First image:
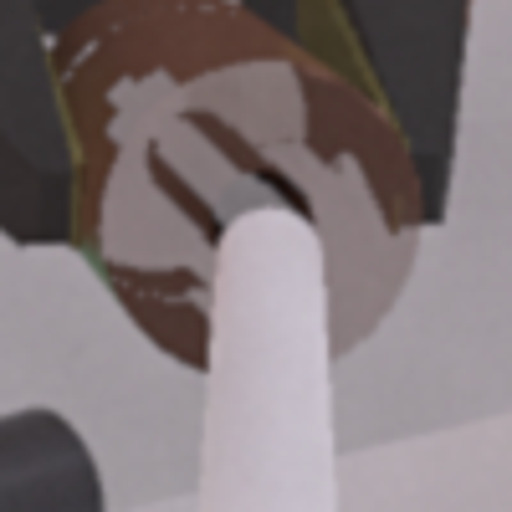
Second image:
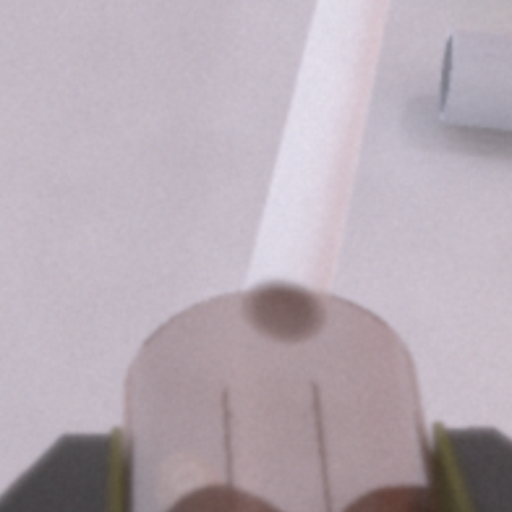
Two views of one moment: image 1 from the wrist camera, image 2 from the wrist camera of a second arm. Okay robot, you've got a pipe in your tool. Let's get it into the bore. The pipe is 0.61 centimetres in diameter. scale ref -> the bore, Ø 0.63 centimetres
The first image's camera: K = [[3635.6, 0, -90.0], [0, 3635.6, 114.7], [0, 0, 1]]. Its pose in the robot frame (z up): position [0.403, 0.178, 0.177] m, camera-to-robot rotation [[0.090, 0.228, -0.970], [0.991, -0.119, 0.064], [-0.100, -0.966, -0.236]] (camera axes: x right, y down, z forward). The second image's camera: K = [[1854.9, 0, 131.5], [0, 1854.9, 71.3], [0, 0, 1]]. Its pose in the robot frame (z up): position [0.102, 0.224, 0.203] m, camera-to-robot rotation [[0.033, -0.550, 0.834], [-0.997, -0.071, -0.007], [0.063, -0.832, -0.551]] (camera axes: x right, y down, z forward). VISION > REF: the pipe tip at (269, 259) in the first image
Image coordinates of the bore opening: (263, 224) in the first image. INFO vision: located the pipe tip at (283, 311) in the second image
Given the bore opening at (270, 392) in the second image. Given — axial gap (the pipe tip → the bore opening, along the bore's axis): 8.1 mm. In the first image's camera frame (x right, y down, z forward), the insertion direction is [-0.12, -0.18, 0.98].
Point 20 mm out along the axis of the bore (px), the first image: (343, 301)
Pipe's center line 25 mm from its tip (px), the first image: (268, 366)
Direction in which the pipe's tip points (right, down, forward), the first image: [0.10, -0.18, 0.98]
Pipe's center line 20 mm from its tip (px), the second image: (322, 139)
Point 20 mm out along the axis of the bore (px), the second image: (253, 200)
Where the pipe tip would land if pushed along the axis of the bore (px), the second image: (291, 395)
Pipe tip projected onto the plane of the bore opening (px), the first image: (240, 229)

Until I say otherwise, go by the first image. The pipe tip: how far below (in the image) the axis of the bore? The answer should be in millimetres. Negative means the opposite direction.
0.3

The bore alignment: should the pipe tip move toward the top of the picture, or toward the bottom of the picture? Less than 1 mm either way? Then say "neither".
neither

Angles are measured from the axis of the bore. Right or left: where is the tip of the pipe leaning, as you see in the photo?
right

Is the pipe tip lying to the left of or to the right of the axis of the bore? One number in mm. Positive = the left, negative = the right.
1.5

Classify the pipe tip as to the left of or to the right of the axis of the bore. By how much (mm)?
1.5 mm left

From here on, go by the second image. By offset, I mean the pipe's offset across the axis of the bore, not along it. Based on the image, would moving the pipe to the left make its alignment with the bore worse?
No
